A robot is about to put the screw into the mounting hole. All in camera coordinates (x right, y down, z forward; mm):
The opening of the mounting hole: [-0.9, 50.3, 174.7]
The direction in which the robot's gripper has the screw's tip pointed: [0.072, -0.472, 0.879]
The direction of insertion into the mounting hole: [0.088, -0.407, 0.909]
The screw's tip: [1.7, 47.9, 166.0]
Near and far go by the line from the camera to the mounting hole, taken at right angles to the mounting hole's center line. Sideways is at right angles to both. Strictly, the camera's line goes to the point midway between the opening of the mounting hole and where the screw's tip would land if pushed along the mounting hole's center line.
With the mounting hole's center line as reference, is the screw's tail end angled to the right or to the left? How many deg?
Right, 1°

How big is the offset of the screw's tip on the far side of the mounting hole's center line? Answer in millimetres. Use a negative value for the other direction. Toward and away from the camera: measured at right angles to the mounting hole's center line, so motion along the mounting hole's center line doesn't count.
-6.1

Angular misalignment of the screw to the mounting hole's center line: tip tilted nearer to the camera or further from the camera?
Nearer

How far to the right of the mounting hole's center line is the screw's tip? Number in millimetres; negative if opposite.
2.6
